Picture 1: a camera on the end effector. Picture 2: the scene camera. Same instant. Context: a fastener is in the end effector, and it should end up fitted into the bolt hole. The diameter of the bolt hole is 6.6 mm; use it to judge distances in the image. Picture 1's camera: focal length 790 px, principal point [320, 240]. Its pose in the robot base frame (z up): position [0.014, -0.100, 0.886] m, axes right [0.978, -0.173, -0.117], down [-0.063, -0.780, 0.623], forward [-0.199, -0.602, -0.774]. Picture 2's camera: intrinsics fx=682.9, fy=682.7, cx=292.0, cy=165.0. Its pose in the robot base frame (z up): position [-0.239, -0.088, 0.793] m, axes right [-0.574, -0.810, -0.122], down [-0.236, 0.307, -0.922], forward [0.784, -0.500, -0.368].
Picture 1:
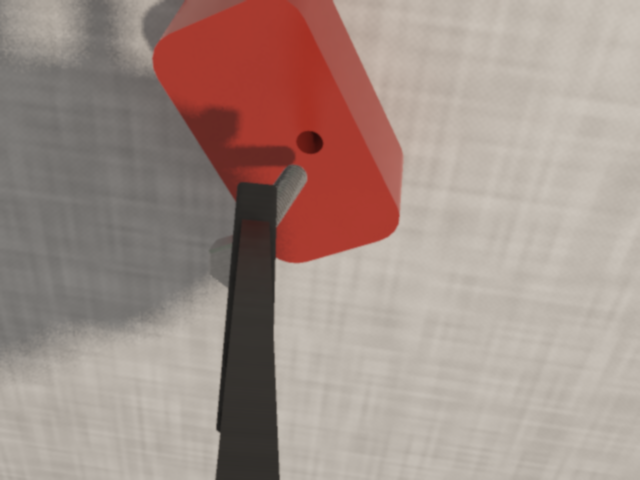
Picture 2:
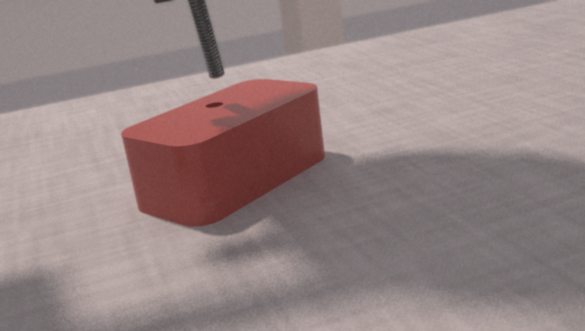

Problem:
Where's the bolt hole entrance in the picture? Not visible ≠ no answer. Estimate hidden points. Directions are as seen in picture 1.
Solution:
[309, 142]
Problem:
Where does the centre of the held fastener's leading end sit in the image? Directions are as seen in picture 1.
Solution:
[295, 175]
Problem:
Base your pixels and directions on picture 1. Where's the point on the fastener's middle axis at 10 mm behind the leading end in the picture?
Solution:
[282, 194]
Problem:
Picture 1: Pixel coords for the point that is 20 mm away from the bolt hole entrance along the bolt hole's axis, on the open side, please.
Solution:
[298, 190]
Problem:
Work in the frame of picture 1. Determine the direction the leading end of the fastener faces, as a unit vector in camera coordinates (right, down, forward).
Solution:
[0.26, -0.49, 0.83]
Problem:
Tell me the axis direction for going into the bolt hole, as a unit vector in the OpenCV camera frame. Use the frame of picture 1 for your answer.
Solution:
[0.12, -0.62, 0.77]
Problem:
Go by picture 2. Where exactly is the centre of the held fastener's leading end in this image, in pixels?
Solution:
[217, 75]
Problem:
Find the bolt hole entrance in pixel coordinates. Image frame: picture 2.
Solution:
[214, 104]
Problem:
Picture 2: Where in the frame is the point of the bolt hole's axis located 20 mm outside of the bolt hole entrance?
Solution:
[205, 50]
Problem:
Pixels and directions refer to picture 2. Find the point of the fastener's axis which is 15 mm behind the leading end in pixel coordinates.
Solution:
[206, 36]
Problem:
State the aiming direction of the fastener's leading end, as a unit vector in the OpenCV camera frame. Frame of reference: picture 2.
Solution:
[0.19, 0.82, 0.54]
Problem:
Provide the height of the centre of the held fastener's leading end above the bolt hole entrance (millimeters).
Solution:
11
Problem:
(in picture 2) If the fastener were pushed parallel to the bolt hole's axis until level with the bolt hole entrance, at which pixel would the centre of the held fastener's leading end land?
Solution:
[222, 104]
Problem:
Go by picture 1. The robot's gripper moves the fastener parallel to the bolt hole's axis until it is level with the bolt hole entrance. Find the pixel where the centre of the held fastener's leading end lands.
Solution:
[301, 150]
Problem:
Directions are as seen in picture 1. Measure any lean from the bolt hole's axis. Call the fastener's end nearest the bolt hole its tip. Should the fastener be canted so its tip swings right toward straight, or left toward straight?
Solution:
Left
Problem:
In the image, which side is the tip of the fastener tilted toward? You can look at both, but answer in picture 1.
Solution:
Right
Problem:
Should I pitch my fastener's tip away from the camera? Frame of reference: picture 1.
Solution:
No.
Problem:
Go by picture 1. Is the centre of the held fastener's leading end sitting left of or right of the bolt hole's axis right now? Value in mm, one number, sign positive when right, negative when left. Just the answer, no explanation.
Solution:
-1
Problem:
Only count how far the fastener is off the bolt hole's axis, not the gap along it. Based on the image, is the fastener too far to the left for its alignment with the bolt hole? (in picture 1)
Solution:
Yes
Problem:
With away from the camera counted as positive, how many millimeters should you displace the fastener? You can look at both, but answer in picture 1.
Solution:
-3 mm
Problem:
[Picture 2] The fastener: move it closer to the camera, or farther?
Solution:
Farther
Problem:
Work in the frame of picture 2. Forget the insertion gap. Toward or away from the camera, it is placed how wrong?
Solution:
Too much toward the camera
